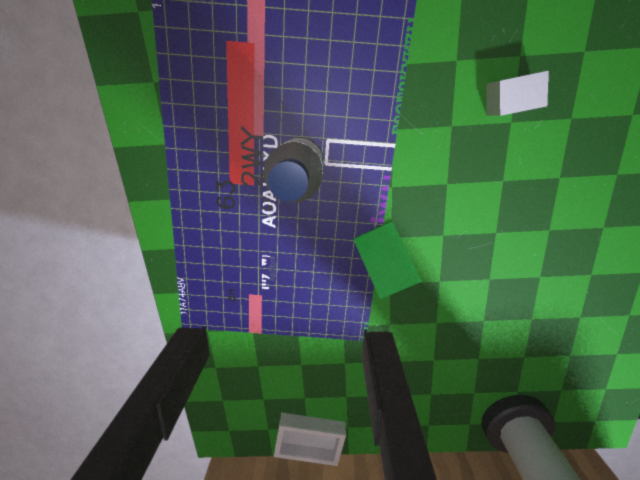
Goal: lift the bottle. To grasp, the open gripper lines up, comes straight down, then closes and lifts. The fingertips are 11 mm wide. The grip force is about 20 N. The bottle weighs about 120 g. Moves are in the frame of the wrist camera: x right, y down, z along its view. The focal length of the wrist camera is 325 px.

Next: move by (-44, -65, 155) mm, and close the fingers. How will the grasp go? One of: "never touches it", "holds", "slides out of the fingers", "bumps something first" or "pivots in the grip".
bumps something first
